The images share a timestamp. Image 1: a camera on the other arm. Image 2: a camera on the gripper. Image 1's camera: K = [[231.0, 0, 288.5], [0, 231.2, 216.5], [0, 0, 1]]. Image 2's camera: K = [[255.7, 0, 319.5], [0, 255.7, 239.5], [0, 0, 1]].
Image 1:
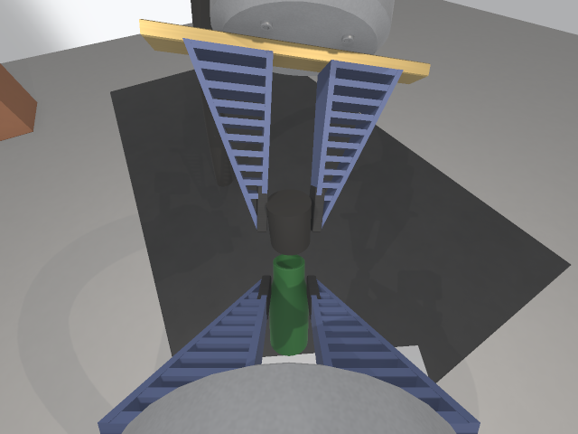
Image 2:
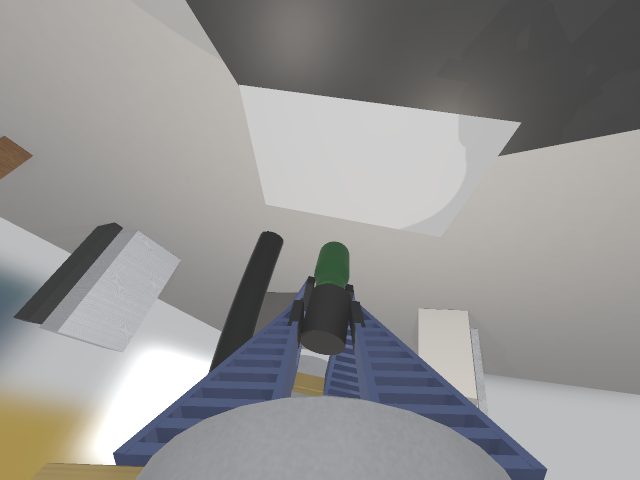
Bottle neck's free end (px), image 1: (288, 260)
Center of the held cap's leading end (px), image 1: (290, 240)
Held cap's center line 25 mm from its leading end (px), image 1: (288, 207)
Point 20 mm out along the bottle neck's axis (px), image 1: (288, 230)
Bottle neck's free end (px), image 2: (329, 293)
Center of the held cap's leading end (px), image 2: (331, 296)
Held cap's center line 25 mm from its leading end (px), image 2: (323, 336)
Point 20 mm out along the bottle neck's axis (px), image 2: (326, 313)
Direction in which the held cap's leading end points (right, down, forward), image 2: [0.19, -0.64, 0.74]
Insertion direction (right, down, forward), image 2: [0.10, -0.34, 0.94]
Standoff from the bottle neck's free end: 11.0 mm
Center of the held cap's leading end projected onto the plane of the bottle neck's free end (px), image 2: (332, 287)
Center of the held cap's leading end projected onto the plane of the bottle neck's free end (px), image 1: (290, 256)
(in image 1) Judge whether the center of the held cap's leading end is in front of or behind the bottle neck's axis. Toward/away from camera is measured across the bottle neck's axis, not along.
Behind
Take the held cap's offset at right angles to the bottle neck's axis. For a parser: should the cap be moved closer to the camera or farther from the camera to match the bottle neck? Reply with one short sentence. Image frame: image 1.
It should be moved closer to the camera.
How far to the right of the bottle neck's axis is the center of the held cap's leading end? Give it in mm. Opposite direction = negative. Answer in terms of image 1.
0.9
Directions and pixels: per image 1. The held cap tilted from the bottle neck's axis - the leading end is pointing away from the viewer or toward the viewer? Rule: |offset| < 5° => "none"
Away
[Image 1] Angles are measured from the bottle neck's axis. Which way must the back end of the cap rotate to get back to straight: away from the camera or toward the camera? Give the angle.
Away from the camera, 21°
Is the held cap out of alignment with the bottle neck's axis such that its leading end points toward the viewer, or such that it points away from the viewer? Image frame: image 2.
Toward
